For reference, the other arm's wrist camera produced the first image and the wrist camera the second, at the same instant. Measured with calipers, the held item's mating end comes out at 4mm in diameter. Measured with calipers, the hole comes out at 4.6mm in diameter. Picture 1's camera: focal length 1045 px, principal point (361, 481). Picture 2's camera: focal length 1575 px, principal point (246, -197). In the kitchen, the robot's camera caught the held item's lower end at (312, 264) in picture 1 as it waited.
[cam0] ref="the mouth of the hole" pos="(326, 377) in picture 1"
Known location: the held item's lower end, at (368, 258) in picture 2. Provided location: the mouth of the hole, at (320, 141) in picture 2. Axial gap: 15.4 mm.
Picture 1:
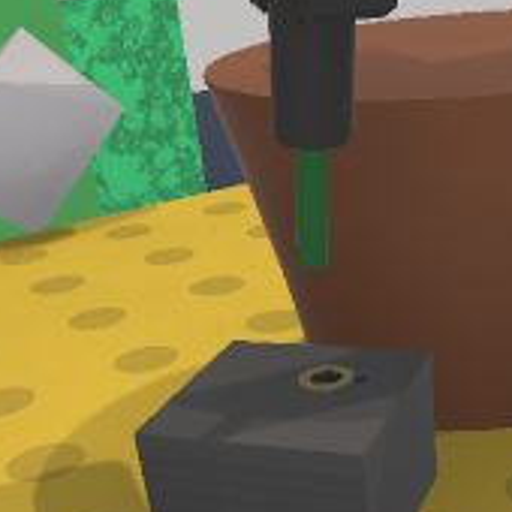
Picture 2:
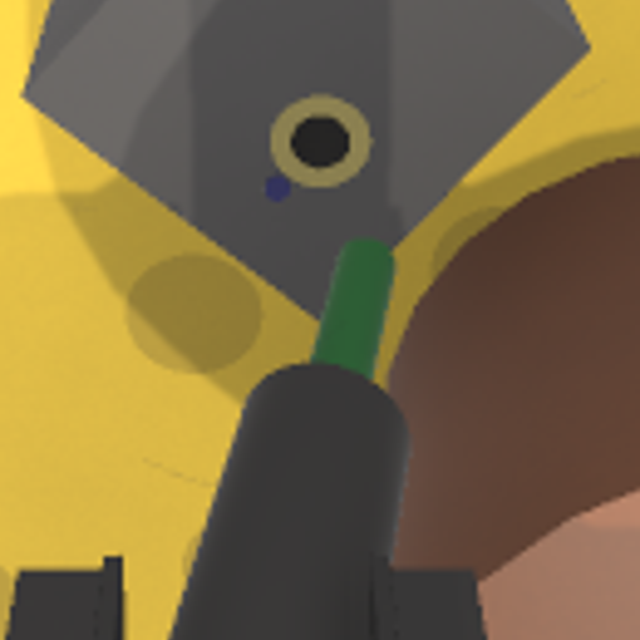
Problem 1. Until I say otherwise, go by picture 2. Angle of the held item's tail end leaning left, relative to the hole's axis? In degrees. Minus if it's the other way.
12

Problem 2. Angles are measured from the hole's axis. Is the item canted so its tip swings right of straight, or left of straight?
Right

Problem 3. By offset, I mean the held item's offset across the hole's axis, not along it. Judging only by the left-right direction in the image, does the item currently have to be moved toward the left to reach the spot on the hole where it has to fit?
Yes

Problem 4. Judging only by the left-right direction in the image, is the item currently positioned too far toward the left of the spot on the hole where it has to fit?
No

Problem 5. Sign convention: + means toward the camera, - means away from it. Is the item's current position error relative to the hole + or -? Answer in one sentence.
The error is -.

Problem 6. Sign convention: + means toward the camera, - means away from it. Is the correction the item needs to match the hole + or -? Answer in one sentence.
The correction is +.
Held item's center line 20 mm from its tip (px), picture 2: (319, 459)
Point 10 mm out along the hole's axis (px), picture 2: (326, 209)
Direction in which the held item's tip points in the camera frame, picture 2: [0.21, -0.30, 0.93]
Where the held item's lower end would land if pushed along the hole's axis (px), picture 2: (354, 149)
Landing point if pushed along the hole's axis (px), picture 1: (323, 369)

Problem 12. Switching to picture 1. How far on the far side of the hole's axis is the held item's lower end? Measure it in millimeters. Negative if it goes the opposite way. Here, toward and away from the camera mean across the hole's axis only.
3
